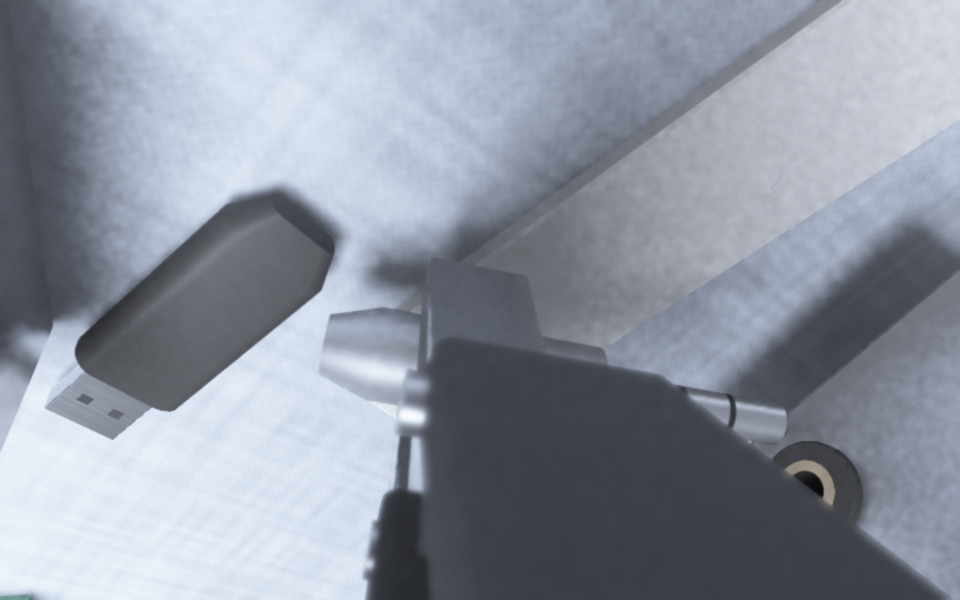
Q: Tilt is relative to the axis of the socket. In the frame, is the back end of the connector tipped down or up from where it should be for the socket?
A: down

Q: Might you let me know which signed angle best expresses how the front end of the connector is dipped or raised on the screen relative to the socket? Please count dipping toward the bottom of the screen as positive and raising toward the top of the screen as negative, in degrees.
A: -12°

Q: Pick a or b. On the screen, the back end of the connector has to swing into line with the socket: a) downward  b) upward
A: b

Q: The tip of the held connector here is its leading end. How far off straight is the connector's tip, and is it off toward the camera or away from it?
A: 21°, toward the camera

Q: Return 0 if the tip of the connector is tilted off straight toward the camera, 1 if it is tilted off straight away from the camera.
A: 0

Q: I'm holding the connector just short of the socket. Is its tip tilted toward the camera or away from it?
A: Toward the camera.

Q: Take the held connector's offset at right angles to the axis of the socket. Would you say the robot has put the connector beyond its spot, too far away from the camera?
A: No

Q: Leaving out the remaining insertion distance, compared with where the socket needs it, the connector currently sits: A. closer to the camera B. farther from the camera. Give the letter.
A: A

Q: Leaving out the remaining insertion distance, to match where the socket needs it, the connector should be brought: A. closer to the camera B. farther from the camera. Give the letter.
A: B

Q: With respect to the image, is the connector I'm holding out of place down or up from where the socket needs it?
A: up
